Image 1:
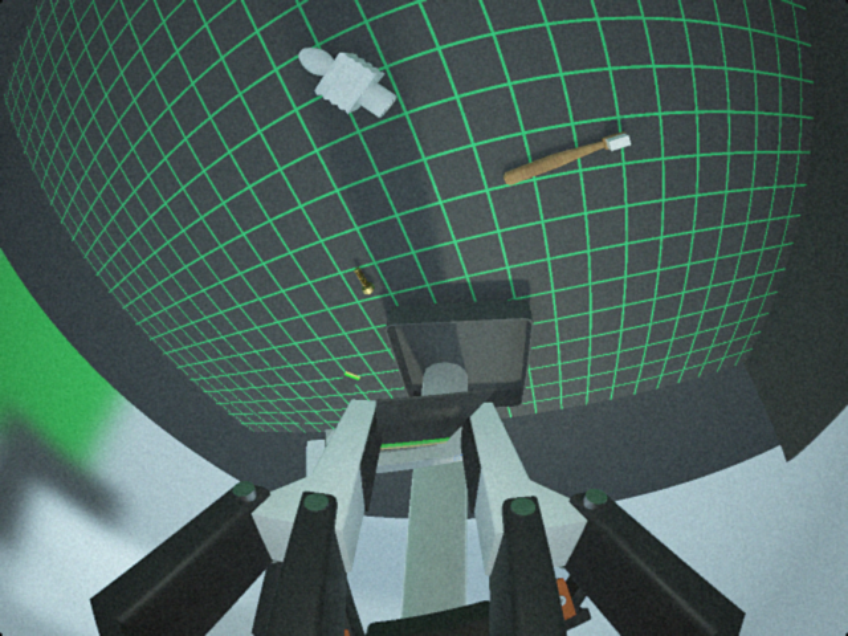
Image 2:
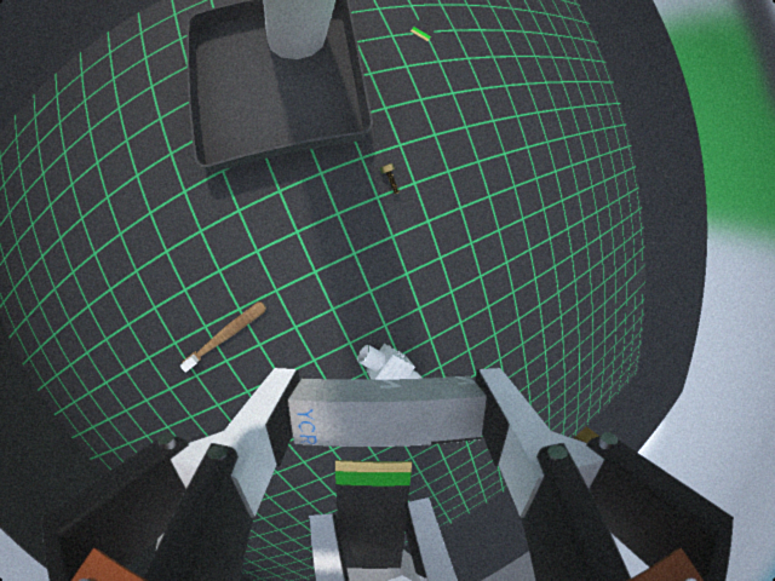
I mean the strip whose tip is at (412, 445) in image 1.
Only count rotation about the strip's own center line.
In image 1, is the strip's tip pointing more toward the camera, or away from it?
Away

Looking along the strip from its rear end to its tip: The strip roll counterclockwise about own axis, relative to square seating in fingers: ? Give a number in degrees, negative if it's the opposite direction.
9

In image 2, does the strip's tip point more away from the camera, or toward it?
Toward
